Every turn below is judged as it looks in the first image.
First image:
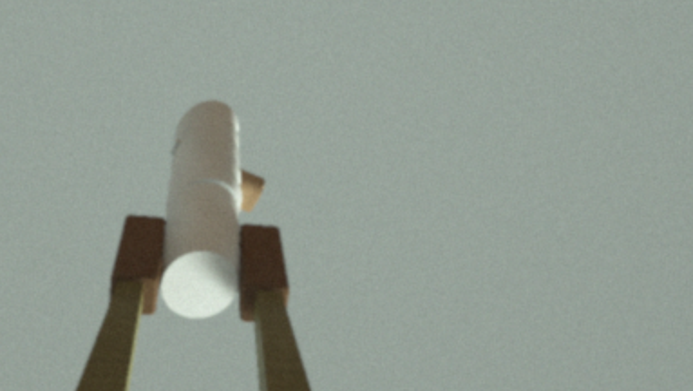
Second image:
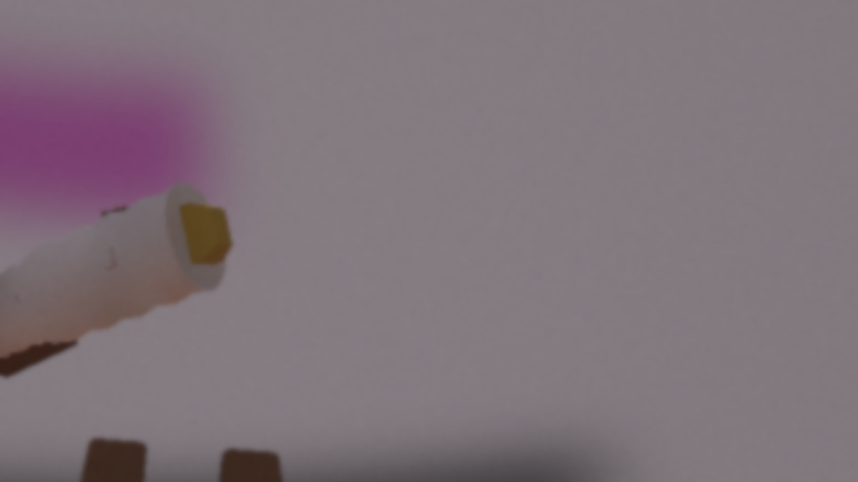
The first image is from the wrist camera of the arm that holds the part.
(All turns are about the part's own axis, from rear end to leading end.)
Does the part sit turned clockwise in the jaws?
yes
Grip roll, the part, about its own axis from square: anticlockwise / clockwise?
clockwise
